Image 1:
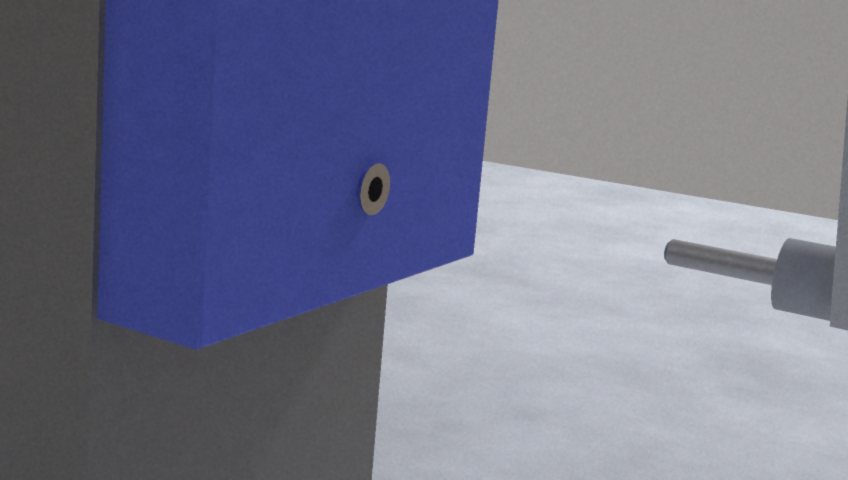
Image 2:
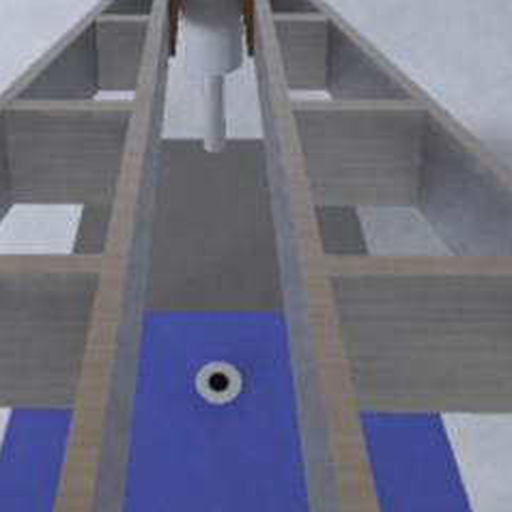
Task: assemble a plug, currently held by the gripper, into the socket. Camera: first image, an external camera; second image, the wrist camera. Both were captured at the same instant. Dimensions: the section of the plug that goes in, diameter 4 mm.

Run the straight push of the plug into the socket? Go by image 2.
Yes. It's lined up and straight, so push it straight in.
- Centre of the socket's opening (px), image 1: (375, 189)
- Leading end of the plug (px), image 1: (667, 250)
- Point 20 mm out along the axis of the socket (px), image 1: (474, 210)
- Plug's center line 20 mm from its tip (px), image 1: (796, 276)
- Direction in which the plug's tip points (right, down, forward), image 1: [-0.86, -0.19, 0.48]
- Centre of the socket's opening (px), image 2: (218, 382)
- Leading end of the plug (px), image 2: (215, 148)
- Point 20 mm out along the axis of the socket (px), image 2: (217, 301)
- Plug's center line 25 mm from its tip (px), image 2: (211, 24)
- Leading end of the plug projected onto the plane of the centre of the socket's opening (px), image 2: (217, 382)
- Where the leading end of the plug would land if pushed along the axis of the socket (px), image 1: (376, 189)
